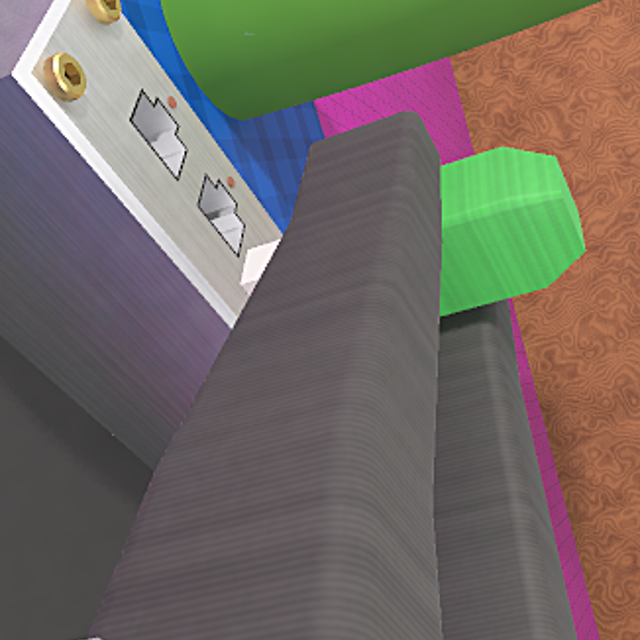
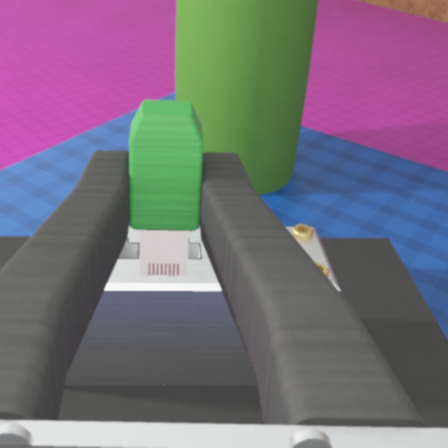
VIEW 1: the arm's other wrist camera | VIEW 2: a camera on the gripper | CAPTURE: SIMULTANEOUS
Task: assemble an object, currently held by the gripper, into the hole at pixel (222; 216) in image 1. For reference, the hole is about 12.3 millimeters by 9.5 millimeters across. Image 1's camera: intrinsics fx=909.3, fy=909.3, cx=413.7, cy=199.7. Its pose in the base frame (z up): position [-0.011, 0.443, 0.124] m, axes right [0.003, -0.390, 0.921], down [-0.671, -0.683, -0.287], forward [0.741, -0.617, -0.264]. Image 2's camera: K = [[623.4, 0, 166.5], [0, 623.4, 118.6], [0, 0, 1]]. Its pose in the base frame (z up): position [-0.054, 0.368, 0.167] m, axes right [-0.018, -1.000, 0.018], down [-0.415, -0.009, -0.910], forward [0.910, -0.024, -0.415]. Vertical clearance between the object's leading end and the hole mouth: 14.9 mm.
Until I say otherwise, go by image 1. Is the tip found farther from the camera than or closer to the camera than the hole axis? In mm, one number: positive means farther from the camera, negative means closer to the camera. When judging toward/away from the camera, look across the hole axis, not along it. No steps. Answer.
-24
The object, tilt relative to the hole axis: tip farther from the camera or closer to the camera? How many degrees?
0 degrees
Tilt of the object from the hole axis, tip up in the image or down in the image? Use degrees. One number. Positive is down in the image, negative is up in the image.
0
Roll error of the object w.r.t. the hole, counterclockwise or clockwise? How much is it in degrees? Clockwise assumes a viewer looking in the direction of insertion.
1 degree clockwise
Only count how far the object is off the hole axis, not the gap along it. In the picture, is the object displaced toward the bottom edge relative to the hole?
Yes
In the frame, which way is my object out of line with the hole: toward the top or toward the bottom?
bottom
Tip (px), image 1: (263, 294)
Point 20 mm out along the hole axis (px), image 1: (328, 181)
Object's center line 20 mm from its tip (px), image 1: (396, 255)
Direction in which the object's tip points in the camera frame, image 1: [-0.92, 0.29, 0.26]
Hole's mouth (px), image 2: (179, 250)
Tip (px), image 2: (163, 268)
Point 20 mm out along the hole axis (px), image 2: (181, 193)
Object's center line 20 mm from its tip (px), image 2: (165, 199)
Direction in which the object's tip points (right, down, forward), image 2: [-0.02, 0.91, 0.41]
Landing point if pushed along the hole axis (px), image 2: (162, 314)
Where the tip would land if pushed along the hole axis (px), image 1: (172, 321)
